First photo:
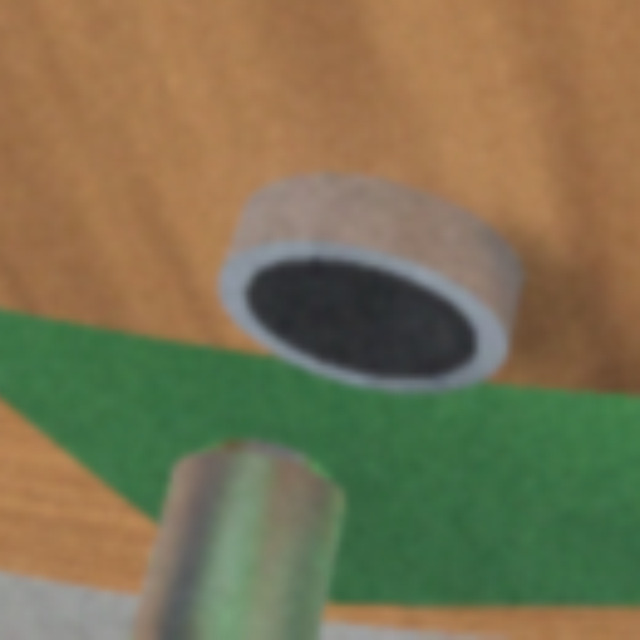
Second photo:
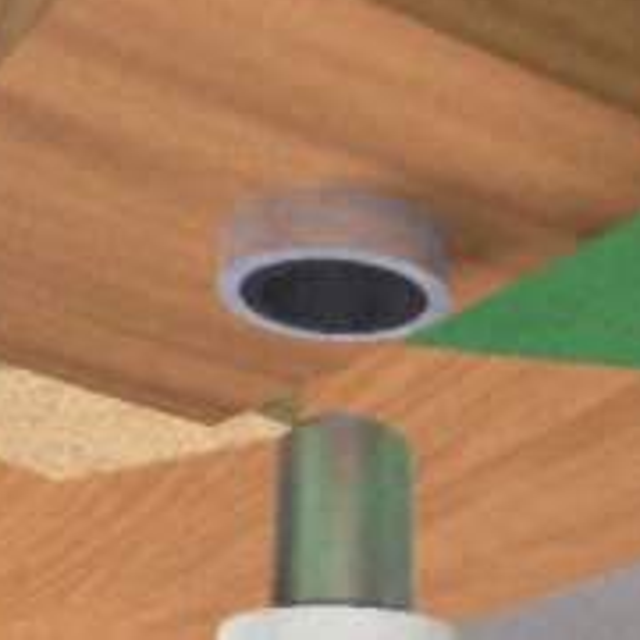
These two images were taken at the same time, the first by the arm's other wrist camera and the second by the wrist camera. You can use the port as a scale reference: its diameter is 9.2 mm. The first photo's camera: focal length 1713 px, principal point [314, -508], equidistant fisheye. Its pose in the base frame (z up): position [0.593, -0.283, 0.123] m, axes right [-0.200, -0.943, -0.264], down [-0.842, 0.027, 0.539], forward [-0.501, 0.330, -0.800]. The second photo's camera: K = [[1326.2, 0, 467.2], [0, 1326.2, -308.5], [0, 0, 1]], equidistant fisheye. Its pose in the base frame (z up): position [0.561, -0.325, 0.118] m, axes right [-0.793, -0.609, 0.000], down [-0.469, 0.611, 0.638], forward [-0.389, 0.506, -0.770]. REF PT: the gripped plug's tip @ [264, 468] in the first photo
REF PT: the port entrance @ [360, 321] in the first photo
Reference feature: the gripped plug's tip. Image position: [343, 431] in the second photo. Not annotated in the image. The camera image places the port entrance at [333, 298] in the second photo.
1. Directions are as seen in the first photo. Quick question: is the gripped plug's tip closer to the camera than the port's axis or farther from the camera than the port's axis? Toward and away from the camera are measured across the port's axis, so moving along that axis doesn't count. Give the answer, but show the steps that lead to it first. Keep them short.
The first photo: tip at [264, 468], port at [360, 321]
The second photo: tip at [343, 431], port at [333, 298]
Let g be the gap along the axis, d the offset away from the first photo's camera, and s the offset to the right in the first photo
s ≈ -2.3 mm
In the first photo it looks 8.6 mm out along the axis: 0.89 g + 0.46 d + 0.01 s = 8.6
In the second photo it looks 1.1 mm across the axis (right is positive): 0.63 d + 0.77 s = 1.1
Solving: g = 7.3 mm, d = 4.6 mm
Final answer: farther
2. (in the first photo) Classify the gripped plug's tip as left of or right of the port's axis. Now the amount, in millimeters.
2.3 mm left
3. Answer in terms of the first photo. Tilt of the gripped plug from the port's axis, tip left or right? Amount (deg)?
5° left
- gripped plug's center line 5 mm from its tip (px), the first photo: [243, 555]
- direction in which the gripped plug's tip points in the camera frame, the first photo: [0.18, -0.51, 0.84]
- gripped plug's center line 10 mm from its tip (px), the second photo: [341, 576]
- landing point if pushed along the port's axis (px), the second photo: [348, 329]
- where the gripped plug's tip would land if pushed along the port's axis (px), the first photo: [304, 346]
